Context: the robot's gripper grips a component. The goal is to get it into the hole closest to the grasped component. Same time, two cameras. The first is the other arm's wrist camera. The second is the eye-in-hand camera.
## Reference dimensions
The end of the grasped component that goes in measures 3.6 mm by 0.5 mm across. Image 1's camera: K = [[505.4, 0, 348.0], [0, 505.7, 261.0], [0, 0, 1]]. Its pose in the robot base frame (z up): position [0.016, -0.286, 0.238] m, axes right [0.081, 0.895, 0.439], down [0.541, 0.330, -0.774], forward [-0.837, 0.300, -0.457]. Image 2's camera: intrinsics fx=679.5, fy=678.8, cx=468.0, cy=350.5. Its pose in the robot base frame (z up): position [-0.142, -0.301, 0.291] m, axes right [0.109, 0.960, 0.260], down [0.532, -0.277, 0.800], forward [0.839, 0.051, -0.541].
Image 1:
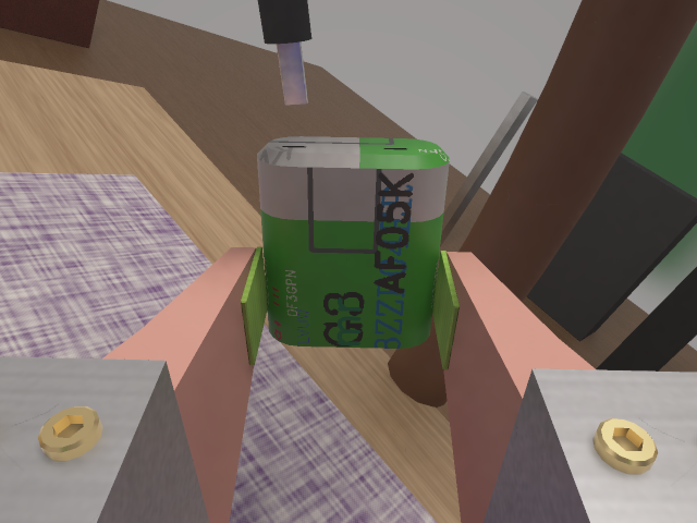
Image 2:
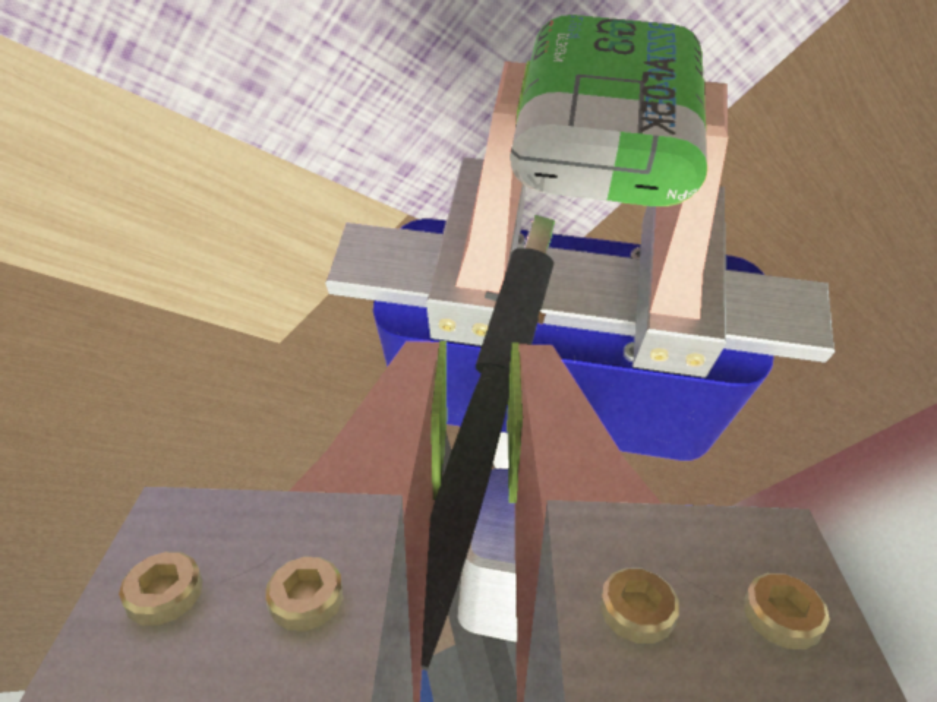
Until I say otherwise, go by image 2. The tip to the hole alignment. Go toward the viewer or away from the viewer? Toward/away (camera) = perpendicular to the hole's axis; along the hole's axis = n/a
toward
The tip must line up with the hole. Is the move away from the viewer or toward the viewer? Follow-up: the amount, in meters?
0.003 m toward
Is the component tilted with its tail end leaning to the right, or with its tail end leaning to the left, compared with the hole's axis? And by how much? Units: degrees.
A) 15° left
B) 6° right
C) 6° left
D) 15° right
C
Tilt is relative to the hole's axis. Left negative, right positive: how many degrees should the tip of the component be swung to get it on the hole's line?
-6°
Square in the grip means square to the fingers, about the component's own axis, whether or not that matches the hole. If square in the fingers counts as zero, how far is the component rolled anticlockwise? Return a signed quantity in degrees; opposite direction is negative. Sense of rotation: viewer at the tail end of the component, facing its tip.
-5
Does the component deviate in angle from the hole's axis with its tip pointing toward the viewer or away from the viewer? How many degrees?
4° toward
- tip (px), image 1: (296, 104)
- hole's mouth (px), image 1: (294, 146)
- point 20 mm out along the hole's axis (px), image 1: (289, 7)
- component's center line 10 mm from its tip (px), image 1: (286, 31)
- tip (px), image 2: (545, 218)
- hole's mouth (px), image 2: (545, 175)
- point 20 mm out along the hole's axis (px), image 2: (530, 263)
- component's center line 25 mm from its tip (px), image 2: (506, 344)
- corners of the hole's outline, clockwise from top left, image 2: (534, 172), (557, 174), (557, 179), (533, 176)
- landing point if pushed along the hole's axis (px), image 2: (549, 189)
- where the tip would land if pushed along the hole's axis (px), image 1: (298, 151)
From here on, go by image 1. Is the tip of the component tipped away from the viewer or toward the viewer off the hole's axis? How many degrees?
3° away
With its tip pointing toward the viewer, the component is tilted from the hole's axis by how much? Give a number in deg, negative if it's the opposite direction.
-3
